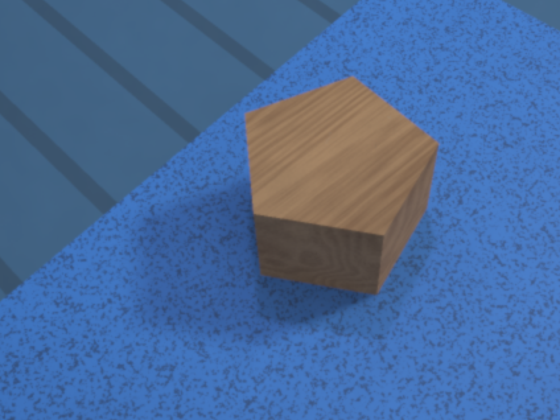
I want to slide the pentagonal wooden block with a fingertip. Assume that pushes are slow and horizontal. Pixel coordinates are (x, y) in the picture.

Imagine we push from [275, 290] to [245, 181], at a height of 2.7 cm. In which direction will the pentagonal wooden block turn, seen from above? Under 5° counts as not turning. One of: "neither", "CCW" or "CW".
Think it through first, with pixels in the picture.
In the picture, it goes mostly up.
The center of mass is at [334, 187]. Projected to the push's height, it's at [334, 176].
The push's line passes left of the center of mass.
Pushing up, left of the center of mass, turns it clockwise.
Answer: CW
